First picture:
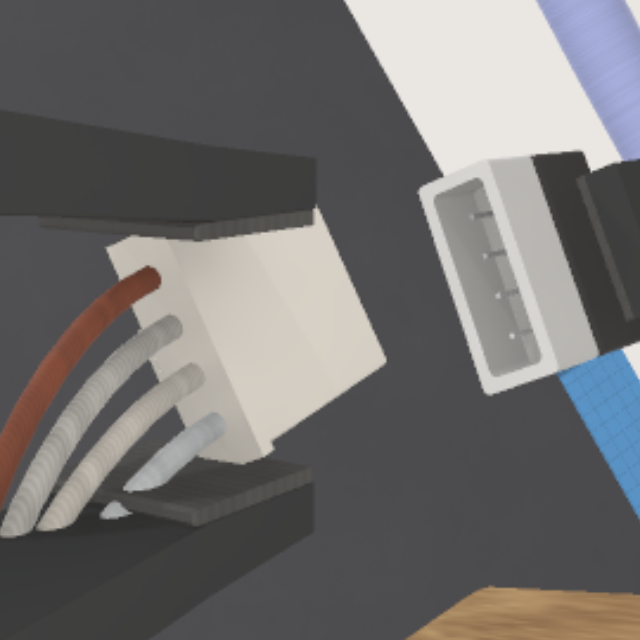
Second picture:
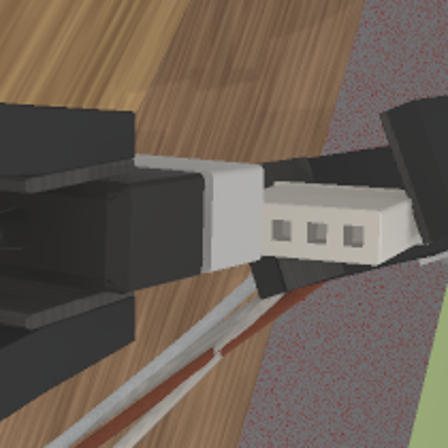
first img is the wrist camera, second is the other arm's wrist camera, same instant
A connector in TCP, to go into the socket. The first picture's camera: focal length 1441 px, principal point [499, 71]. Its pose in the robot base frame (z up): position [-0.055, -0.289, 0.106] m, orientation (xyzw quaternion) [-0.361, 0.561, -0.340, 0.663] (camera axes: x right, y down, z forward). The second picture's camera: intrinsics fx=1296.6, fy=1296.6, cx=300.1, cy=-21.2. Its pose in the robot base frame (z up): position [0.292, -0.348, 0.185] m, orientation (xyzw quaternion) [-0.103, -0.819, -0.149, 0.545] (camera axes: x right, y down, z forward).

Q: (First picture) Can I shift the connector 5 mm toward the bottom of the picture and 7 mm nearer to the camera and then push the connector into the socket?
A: No. Swing the connector's tail end 11° toward the top of the picture, pivoting on its leading end. Then make that move, and guide it straight in.

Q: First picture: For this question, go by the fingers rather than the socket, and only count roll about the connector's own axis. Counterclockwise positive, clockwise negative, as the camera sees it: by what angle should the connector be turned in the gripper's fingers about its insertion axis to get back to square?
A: -23°

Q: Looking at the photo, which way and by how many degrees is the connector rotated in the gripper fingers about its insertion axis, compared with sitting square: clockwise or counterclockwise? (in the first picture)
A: counterclockwise, 23°

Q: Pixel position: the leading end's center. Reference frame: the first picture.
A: [321, 276]

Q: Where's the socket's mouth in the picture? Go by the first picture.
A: [486, 277]

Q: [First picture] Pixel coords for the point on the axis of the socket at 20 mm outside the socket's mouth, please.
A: [406, 295]

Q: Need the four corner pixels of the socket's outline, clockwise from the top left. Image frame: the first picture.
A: [431, 196], [480, 175], [543, 361], [492, 379]

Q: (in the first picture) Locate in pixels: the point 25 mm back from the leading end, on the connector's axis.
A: [200, 341]

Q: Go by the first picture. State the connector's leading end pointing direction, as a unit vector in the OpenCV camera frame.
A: [0.45, -0.17, 0.88]

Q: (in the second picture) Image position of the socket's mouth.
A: [169, 202]

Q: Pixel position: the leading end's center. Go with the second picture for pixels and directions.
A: [299, 231]

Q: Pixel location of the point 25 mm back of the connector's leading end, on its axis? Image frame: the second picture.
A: [346, 213]

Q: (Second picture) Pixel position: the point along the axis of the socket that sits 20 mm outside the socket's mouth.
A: [245, 190]

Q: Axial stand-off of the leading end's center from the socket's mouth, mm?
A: 27 mm

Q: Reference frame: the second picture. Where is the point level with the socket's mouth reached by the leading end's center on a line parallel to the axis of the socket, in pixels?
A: [200, 254]

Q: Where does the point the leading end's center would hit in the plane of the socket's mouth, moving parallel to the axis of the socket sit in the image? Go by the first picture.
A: [437, 254]

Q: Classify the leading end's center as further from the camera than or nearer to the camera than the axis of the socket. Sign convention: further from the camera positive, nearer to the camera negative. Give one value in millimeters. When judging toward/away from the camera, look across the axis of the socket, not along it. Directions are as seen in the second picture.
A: -4

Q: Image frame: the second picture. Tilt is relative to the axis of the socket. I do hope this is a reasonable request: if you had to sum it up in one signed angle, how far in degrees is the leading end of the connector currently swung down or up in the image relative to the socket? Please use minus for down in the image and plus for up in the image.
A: -3°
